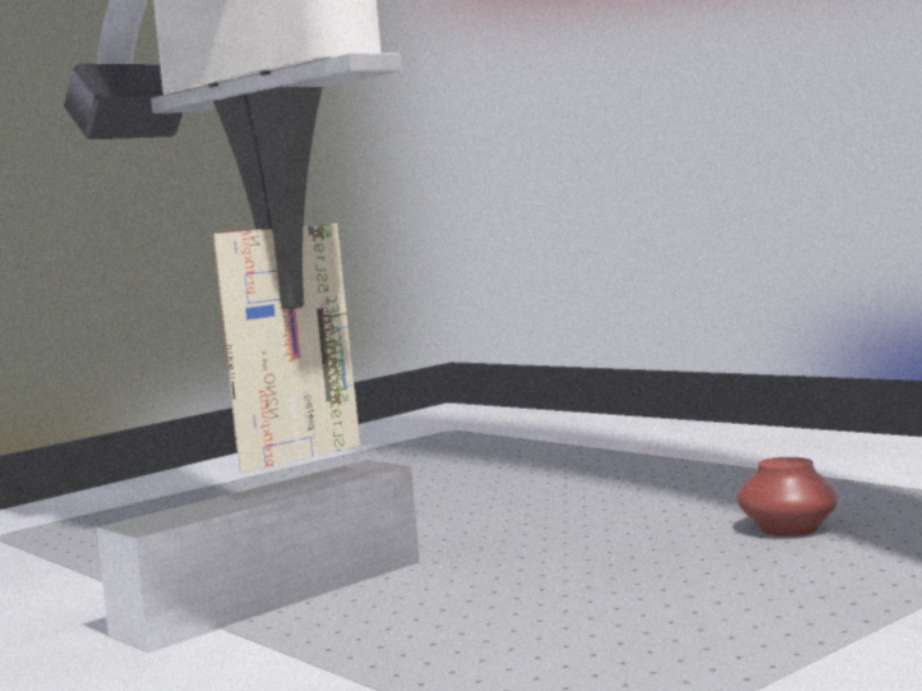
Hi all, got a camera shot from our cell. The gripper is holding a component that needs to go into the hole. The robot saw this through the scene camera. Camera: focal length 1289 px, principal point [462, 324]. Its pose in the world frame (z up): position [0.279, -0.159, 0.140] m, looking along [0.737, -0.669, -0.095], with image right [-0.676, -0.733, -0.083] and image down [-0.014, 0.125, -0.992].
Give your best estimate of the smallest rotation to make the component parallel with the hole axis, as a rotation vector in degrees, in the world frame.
[0, -1, 0]
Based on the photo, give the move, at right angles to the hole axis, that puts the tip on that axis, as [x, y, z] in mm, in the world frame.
[-2.6, -7.1, 0.0]
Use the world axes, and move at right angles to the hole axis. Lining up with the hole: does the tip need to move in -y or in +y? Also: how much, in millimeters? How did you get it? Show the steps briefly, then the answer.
Move right ≈ 7.3 mm, along [-0.57, -0.82, 0.00]
Move away from the camera ≈ 1.9 mm, along [0.82, -0.57, 0.00]
y: 7.3 × -0.82 + 1.9 × -0.57 = -7.1 mm
Answer: -y, 7.1 mm
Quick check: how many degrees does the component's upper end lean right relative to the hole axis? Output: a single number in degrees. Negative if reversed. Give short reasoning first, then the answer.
Tip at [302, 459]
50 mm back along its center line: [287, 325]
If it were straight, that would be at [289, 325]
The difference has a component of 1.4 px left
At about 2.73 px/mm, that's 1.4 / 2.73 = 0.5 mm
Its upper end leans asin(0.5 / 50) = 1° that way, so its tip points right
Answer: -1
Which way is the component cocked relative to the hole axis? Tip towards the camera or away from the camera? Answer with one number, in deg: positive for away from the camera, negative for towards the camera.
-1
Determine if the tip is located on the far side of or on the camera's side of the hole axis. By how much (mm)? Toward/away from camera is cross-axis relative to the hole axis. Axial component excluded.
Can't tell exactly from this view: probably between 6.0 mm to the camera's side and 5.0 mm to the far side. I'd look again from closer, or from another side.
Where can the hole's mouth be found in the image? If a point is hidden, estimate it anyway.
[324, 483]
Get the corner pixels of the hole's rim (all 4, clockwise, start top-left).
[264, 498], [377, 469], [379, 469], [266, 499]
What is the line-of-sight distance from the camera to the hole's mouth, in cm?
49.0 cm
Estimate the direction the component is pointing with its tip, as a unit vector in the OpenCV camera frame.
[0.10, 0.99, 0.07]
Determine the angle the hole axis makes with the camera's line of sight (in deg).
78 degrees
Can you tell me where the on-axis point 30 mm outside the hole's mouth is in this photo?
[316, 404]
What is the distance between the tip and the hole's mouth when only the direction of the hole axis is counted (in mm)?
10.6 mm
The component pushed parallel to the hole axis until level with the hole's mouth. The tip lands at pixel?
[304, 487]
